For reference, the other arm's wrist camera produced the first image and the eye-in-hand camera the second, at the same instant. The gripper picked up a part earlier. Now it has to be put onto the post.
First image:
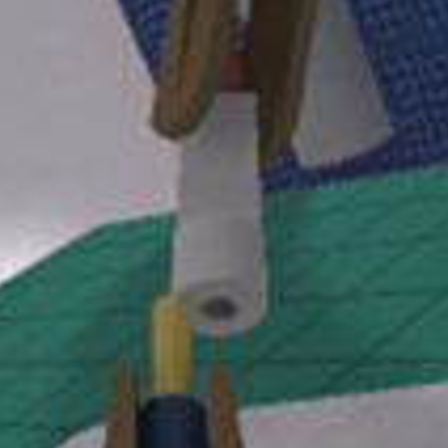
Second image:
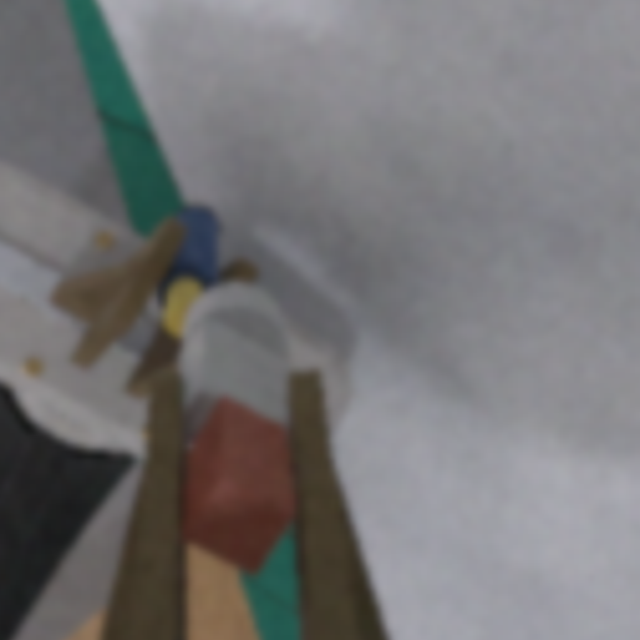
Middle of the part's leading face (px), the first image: [219, 309]
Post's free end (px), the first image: [171, 302]
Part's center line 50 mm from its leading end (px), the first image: [217, 102]
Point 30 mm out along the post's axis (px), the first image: [169, 176]
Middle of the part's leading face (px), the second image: [234, 331]
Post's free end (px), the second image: [182, 320]
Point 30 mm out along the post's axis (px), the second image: [175, 364]
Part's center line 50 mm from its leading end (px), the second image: [237, 440]
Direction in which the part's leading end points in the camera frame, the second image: [-0.03, -0.26, 0.96]
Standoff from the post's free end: 0.6 mm
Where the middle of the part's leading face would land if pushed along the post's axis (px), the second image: [234, 330]
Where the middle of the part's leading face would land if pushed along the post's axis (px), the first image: [219, 312]
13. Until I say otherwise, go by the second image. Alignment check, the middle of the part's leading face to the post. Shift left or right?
Left
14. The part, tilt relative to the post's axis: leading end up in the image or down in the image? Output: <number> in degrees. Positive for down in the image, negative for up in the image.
-4
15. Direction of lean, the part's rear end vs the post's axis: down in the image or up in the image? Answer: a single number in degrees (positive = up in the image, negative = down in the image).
-4
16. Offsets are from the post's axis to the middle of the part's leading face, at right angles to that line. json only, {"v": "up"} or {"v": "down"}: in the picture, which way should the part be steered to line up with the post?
{"v": "up"}
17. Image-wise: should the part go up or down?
Up
